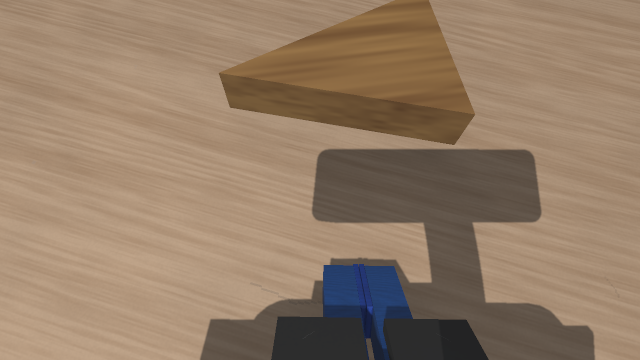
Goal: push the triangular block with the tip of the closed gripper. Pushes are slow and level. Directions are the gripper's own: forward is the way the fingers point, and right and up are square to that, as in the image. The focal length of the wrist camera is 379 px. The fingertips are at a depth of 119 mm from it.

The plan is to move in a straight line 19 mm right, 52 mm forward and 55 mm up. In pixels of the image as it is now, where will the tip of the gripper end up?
[401, 84]

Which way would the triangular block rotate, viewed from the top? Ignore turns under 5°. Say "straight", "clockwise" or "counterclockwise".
counterclockwise
